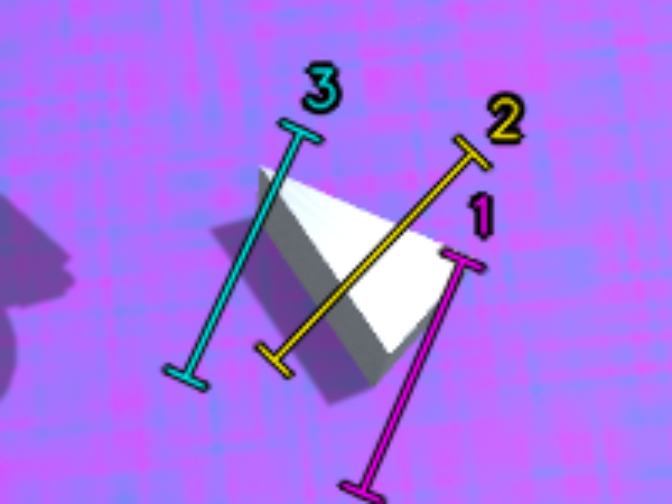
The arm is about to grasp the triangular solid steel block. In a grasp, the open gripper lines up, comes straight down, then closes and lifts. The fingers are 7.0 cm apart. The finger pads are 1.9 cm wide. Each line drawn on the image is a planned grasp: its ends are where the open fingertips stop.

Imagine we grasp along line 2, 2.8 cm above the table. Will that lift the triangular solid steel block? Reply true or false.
true
